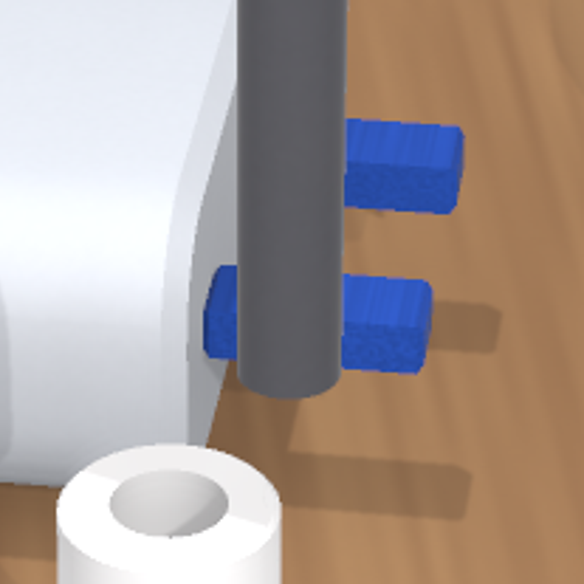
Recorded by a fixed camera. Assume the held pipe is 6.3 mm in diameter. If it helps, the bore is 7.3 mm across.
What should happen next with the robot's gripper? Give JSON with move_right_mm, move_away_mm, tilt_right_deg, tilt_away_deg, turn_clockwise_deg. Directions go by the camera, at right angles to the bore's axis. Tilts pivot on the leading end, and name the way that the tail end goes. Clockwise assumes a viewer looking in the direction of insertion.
{"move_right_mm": -7.2, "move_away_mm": 0.3, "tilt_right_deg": 0, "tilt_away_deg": 0, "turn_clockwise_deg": 0}
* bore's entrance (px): (168, 503)
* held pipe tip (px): (289, 370)
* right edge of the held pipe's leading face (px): (341, 370)
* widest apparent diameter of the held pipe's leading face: 105 px
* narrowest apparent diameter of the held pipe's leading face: 57 px
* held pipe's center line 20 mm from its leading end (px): (291, 77)
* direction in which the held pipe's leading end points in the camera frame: [0.00, 0.80, 0.60]
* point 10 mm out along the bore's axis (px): (167, 366)
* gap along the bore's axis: 9.9 mm
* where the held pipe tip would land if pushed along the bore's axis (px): (287, 506)
